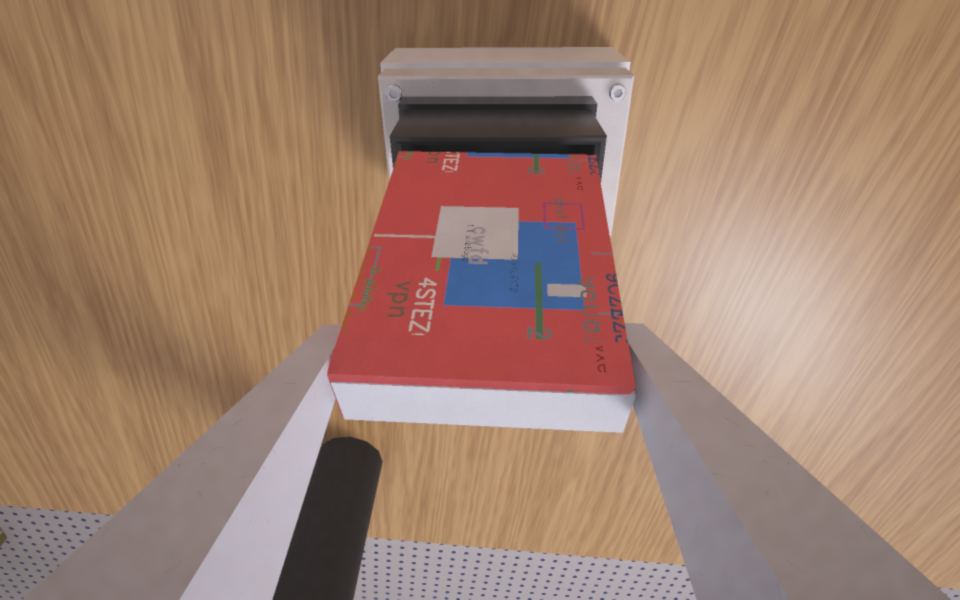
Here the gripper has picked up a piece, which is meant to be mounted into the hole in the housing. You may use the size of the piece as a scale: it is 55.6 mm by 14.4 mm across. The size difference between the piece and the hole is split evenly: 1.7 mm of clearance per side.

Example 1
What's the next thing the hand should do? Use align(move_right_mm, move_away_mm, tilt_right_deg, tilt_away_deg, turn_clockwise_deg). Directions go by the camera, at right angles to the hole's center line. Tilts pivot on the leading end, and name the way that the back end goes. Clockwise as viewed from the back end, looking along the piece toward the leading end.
align(0.2, 3.8, 3, -12, 0)
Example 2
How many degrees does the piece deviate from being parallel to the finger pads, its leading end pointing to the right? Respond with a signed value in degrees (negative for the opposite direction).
4
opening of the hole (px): (497, 174)
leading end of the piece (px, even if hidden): (496, 172)
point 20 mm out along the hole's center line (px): (497, 200)
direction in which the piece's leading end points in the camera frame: [0.06, -0.72, 0.69]
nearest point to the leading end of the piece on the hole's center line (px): (497, 185)
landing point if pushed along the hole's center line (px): (496, 162)
